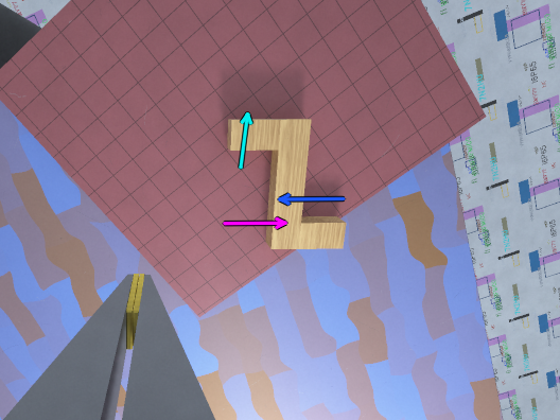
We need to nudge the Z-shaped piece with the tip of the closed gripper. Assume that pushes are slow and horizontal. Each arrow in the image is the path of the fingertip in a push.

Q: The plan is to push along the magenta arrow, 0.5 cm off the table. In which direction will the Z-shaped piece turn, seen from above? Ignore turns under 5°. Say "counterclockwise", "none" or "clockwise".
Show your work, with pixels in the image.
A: The push goes from [224, 223] to [285, 222].
In the image, it goes mostly right.
The center of mass is at [286, 185].
The push's line passes below the center of mass.
Pushing right, below the center of mass, turns it counterclockwise.
Answer: counterclockwise
